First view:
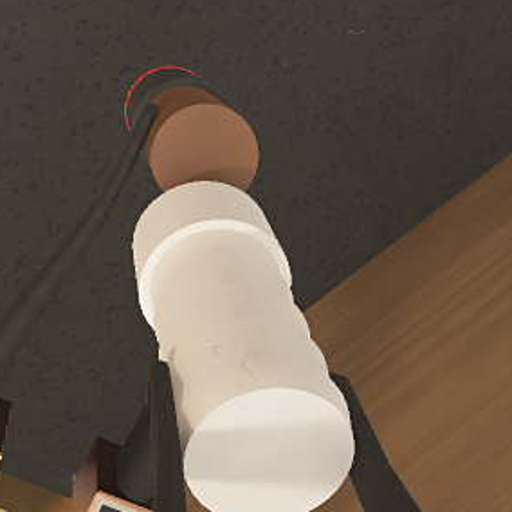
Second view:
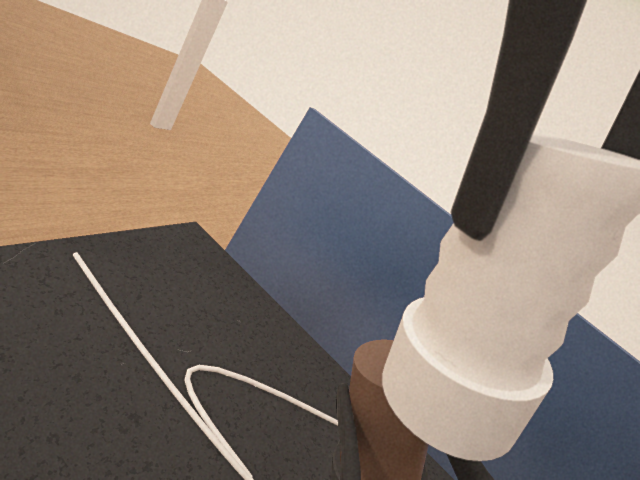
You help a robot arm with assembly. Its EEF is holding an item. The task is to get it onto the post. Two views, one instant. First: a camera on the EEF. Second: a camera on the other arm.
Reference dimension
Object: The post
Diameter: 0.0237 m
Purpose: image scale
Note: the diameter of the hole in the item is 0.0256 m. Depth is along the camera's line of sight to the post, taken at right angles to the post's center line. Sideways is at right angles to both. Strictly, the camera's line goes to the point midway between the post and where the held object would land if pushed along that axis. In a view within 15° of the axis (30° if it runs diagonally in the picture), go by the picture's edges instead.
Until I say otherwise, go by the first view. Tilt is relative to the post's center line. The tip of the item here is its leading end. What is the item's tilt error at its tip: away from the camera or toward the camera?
The tip is off by 9.9° toward the camera.
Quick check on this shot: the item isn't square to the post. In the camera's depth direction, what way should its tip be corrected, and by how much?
Away from the camera, 9.9°
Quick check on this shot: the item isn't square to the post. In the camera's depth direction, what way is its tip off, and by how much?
Toward the camera, 9.9°
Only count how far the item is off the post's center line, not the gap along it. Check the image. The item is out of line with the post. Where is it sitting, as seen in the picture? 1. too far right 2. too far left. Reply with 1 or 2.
2
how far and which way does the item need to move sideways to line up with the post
10.1 mm right
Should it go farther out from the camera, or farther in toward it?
Farther in toward the camera, 14.9 mm.
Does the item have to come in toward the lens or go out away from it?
in
